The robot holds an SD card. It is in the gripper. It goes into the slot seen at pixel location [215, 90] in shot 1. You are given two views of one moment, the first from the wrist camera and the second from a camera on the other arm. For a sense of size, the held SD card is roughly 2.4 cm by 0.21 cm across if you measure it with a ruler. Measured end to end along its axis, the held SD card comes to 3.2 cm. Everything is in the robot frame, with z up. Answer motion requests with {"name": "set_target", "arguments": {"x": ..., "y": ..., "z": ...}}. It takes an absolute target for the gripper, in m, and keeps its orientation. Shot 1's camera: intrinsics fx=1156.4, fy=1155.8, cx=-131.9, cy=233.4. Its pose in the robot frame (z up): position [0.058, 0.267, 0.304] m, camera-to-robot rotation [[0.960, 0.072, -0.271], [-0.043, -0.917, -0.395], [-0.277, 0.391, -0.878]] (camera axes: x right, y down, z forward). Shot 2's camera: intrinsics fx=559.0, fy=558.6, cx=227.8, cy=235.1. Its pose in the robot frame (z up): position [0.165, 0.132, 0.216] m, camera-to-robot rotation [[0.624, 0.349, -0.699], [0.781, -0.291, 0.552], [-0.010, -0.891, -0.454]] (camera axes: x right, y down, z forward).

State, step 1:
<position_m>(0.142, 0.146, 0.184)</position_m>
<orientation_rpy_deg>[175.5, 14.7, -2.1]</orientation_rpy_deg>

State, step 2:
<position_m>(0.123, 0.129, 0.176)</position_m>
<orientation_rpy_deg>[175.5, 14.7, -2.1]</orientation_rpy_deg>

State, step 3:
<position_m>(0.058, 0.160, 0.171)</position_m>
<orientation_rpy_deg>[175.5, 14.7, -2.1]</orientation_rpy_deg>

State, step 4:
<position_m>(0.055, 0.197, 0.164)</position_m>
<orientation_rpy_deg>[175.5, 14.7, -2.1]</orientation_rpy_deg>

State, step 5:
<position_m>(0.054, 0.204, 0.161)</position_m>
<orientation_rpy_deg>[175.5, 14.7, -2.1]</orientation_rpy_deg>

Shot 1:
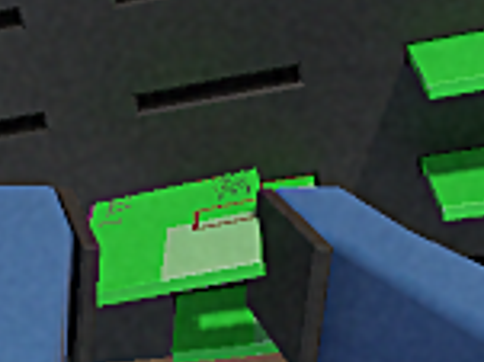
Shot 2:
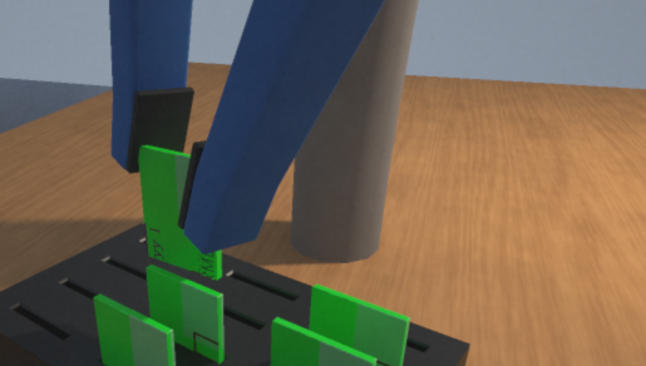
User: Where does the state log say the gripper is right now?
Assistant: (0.054, 0.204, 0.161)
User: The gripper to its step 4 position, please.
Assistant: {"name": "set_target", "arguments": {"x": 0.055, "y": 0.197, "z": 0.164}}
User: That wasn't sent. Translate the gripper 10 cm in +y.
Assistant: {"name": "set_target", "arguments": {"x": 0.054, "y": 0.304, "z": 0.161}}
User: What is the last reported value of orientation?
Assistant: [175.5, 14.7, -2.1]
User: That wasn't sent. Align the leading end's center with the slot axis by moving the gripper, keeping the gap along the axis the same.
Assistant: {"name": "set_target", "arguments": {"x": 0.059, "y": 0.215, "z": 0.161}}
